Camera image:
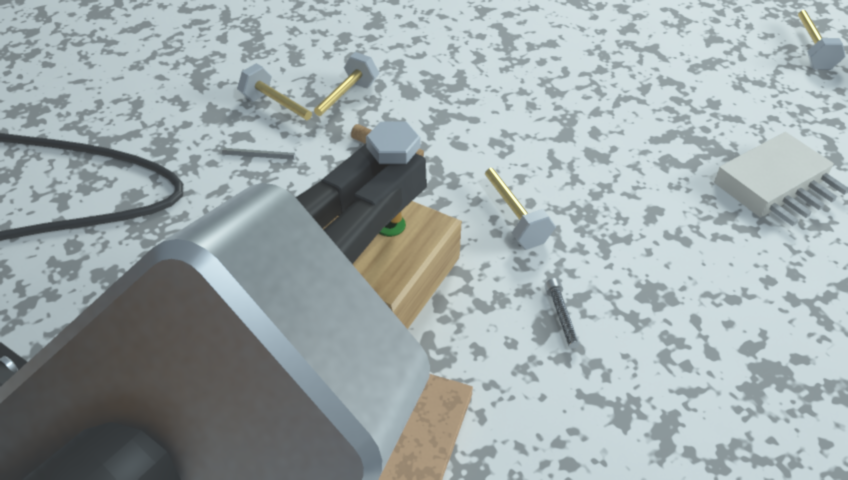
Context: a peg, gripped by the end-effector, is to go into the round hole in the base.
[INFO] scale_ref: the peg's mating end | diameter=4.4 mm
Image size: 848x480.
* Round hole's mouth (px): (389, 223)
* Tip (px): (395, 218)
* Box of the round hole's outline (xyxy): [382, 218, 396, 228]
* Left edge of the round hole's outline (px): (382, 223)
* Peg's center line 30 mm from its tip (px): (393, 155)
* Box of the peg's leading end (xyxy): [389, 213, 401, 222]
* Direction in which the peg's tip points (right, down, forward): [-0.01, 0.66, 0.75]
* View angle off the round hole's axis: 44°
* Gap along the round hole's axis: 4.2 mm
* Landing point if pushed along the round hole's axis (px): (395, 226)
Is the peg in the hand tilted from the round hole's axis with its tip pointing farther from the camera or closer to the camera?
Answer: Farther
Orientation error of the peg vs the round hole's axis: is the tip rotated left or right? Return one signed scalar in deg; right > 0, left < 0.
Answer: 0
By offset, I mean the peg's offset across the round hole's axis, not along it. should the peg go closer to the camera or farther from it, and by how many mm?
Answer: farther from the camera, 1.7 mm
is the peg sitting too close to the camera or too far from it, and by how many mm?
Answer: too close to the camera, 1.7 mm
